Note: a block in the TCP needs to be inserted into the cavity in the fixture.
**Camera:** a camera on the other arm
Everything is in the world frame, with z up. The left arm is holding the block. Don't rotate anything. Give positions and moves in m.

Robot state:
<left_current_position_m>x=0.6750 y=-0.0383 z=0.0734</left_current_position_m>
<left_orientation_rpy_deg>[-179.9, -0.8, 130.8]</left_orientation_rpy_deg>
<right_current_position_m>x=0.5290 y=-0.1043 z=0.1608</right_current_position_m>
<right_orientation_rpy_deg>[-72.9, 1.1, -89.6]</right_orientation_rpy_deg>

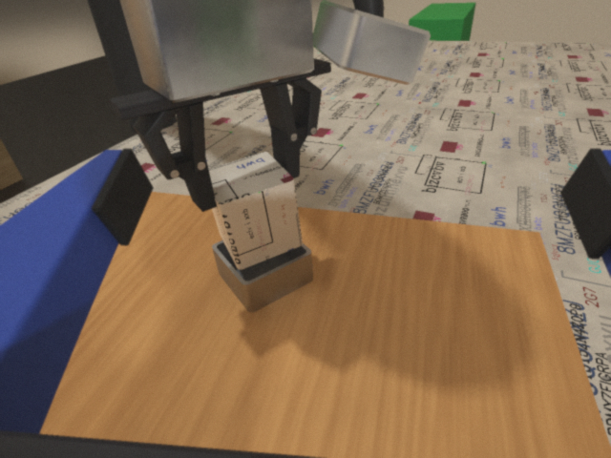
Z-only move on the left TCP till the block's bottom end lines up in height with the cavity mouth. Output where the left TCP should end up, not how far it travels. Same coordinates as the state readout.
x=0.6750 y=-0.0383 z=0.0688

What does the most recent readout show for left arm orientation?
[-179.9, -0.8, 130.8]
